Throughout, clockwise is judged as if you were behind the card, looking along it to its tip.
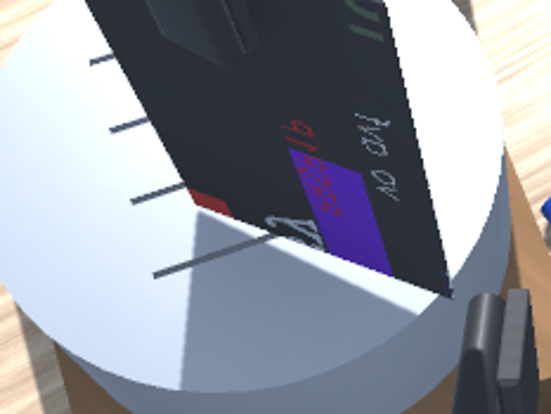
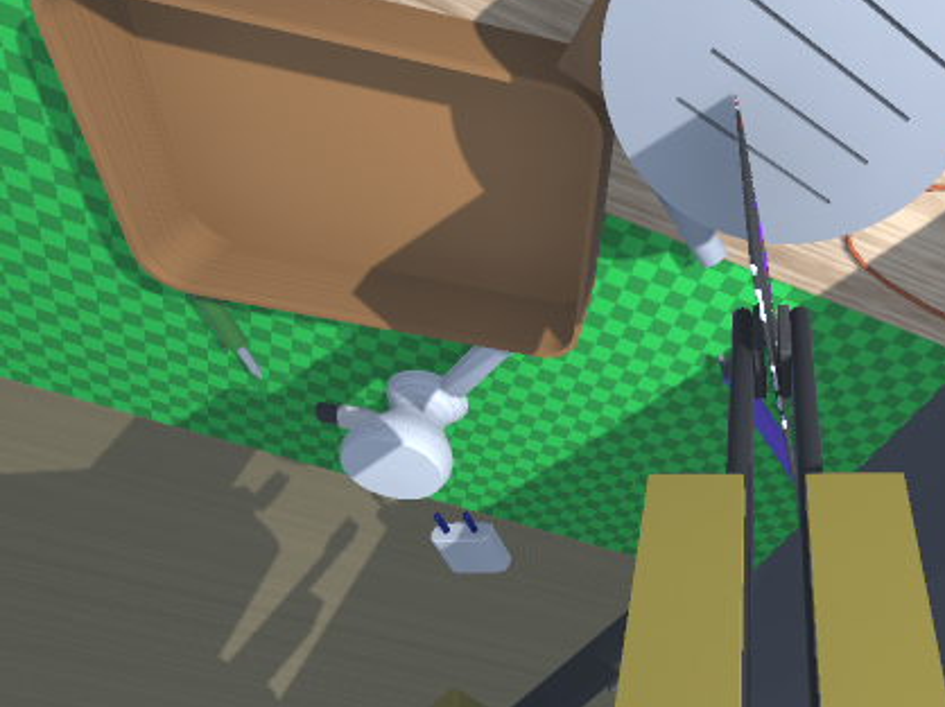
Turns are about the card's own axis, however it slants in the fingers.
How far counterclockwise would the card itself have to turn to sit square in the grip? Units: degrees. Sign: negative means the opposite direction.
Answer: -7.3
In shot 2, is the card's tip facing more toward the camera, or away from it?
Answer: away
